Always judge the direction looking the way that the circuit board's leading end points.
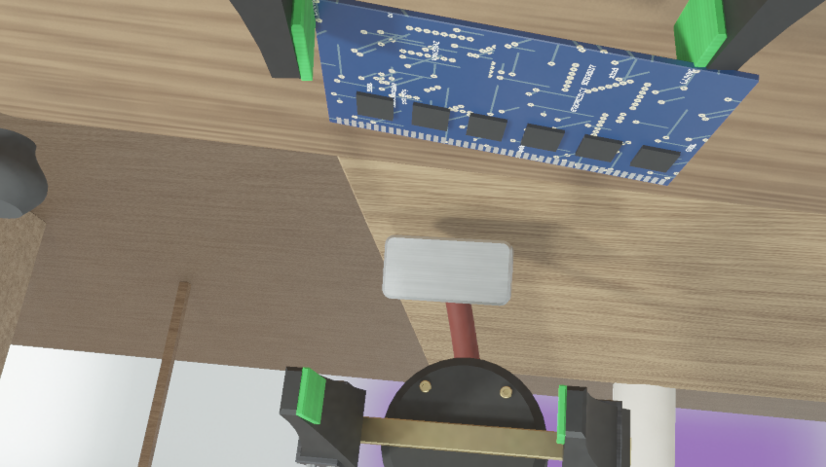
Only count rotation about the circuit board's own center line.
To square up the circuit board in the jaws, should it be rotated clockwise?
no
